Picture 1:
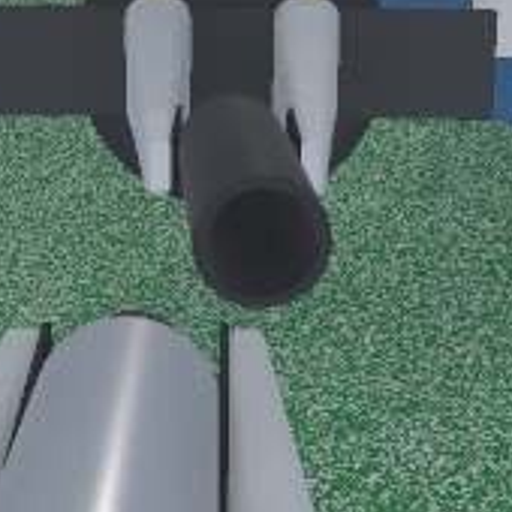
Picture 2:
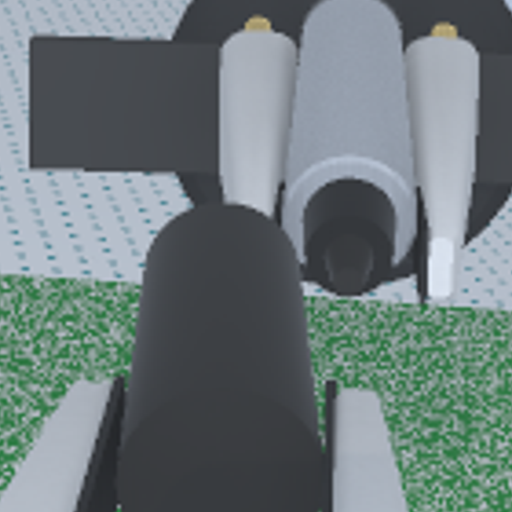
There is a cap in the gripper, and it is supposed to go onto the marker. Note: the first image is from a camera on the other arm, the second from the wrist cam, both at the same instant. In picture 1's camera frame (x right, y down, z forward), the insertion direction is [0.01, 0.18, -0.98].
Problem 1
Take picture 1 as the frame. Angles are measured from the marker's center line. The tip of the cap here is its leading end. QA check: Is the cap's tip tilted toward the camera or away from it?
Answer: The tip is tilted 3° away from the camera.
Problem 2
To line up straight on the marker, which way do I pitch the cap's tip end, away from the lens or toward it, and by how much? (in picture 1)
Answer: Toward the lens, 3°
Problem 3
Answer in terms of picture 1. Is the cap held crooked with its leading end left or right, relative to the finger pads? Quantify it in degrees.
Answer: 5° right
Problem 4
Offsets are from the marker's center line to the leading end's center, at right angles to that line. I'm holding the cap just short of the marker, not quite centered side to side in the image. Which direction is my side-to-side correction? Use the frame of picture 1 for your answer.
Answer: Leftward.
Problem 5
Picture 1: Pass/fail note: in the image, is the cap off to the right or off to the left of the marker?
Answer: Off to the right
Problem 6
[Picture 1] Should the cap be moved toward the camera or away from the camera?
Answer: away from the camera
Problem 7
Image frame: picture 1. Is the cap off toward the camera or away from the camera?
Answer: toward the camera
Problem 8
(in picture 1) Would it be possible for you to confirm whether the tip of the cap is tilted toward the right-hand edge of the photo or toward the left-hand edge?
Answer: It is tilted toward the right-hand edge.
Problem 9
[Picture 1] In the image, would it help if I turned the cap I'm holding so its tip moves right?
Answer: No
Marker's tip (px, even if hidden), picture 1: (140, 335)
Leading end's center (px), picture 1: (263, 243)
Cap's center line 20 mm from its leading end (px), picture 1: (246, 192)
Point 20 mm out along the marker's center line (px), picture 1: (151, 277)
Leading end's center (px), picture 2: (222, 274)
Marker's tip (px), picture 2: (348, 282)
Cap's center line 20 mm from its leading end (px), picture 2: (221, 357)
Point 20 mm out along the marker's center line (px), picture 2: (347, 368)
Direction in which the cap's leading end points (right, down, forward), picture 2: [-0.09, -0.30, 0.95]
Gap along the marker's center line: 0.0126 m
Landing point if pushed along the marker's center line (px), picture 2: (231, 225)
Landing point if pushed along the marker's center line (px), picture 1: (266, 277)
